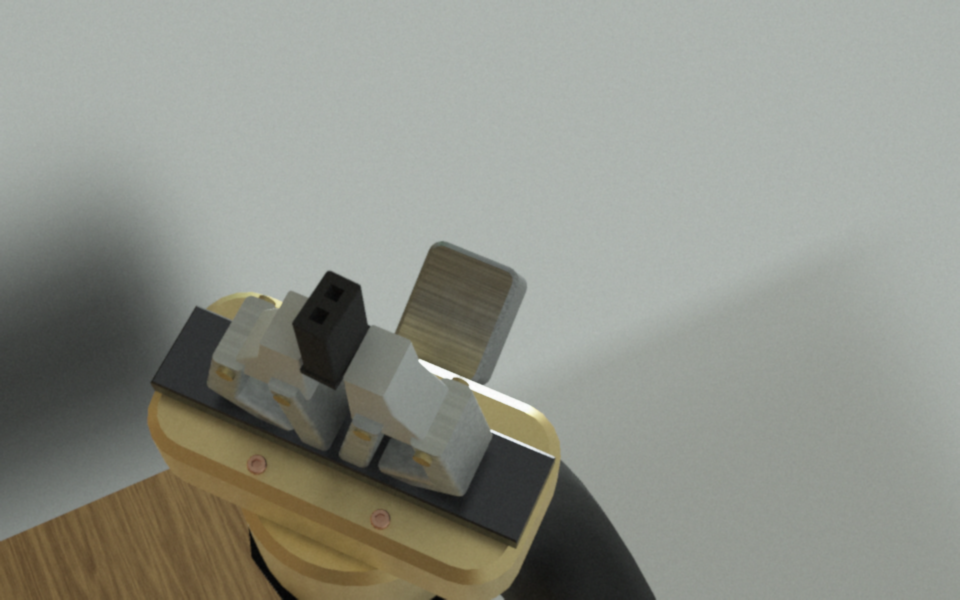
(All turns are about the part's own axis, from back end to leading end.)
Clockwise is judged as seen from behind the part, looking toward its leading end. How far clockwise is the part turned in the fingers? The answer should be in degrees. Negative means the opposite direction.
-4
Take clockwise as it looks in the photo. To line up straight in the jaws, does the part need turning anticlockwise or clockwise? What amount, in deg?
anticlockwise, 4°
